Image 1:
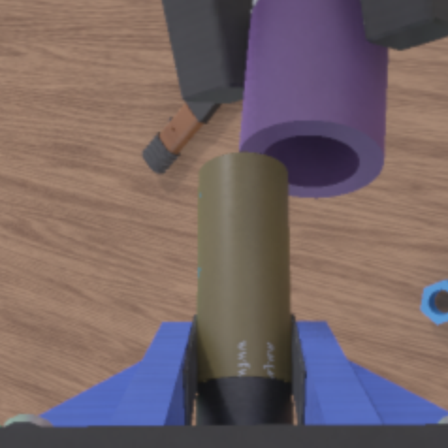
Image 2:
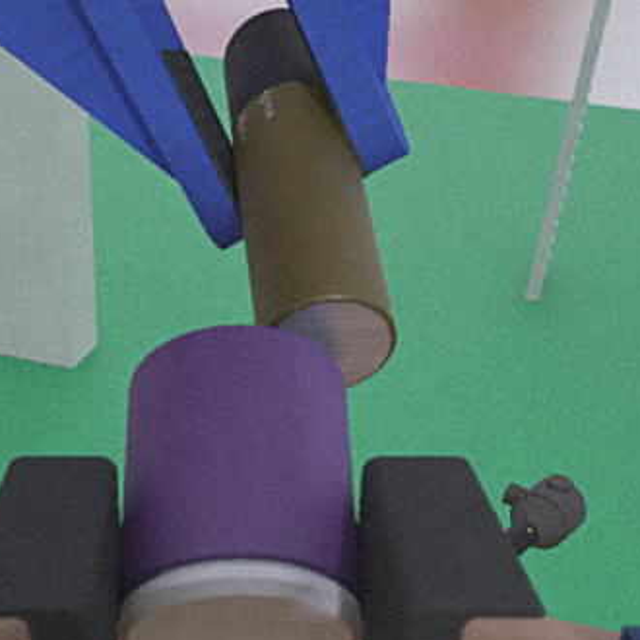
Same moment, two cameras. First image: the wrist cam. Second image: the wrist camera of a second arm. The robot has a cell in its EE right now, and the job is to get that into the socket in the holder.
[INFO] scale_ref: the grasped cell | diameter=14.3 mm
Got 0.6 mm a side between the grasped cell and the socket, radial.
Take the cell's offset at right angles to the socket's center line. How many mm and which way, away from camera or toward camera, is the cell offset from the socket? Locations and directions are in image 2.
4.1 mm toward the camera.
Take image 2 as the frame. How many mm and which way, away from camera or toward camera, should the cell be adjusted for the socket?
4.1 mm away from the camera.
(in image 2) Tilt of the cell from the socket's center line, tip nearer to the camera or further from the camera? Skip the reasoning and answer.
Nearer
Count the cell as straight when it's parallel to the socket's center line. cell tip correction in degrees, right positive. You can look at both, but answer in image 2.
-4
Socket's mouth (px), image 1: (310, 162)
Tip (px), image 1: (243, 174)
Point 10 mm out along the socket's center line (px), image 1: (306, 221)
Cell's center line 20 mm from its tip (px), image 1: (243, 293)
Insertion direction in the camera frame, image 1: [0.08, -0.97, 0.22]
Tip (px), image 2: (328, 349)
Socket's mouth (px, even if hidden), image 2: (237, 398)
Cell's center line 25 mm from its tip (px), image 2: (300, 189)
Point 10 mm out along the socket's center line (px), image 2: (236, 325)
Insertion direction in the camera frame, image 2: [0.00, 0.88, -0.48]
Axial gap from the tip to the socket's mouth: 2.5 mm
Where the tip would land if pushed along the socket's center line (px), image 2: (329, 368)
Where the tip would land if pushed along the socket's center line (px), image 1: (244, 160)
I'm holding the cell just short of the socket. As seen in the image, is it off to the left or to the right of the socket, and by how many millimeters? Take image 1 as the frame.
To the left, 10.5 mm
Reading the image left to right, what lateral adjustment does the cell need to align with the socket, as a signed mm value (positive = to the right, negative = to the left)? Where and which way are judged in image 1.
+10.5 mm
